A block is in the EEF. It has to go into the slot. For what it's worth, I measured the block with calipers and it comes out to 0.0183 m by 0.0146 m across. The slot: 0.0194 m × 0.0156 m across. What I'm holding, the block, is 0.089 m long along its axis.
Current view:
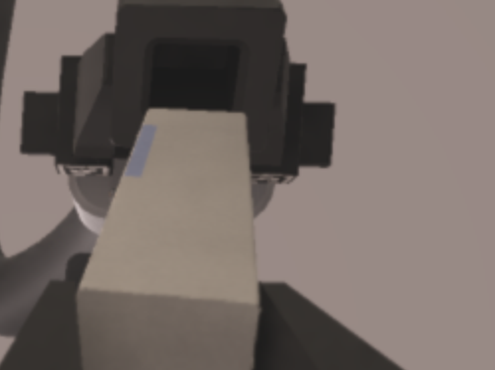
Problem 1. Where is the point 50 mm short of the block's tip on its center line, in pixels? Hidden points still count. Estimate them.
[180, 235]

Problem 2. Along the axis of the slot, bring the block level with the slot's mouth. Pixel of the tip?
[188, 75]

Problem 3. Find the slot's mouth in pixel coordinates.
[193, 81]

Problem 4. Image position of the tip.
[193, 149]

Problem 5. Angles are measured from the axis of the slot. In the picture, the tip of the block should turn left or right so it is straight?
left

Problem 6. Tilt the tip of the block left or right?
Left

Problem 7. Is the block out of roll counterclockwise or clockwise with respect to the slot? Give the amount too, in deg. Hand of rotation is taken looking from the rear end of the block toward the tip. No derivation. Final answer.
counterclockwise, 1 degree

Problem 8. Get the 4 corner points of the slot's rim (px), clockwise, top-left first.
[153, 46], [241, 48], [232, 116], [148, 113]

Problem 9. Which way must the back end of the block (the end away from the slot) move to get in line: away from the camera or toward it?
Away from the camera

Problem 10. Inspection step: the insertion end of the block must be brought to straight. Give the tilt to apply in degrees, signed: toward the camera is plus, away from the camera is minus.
10°

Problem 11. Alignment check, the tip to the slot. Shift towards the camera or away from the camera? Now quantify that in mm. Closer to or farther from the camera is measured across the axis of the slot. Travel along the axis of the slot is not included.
away, 1.7 mm
